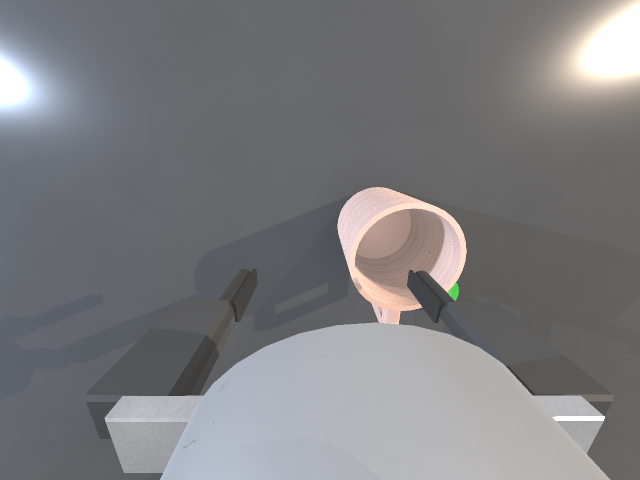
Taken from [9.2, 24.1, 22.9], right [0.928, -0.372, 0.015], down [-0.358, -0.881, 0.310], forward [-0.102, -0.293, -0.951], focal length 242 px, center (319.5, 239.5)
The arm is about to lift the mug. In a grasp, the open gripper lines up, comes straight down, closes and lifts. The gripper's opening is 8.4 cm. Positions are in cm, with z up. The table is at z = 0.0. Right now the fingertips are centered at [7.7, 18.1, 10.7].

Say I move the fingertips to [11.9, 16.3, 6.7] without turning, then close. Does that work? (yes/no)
yes

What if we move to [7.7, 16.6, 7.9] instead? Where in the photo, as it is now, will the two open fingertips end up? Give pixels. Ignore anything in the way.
[276, 275] and [398, 276]

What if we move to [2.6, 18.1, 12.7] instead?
[155, 330] and [324, 330]

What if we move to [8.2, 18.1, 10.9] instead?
[263, 275] and [416, 276]

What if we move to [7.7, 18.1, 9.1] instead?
[263, 264] and [398, 265]

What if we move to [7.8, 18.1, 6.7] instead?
[271, 250] and [388, 251]

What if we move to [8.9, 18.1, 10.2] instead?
[277, 265] and [424, 267]

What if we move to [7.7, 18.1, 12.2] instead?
[250, 290] and [418, 291]

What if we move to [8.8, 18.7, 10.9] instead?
[268, 262] and [424, 263]
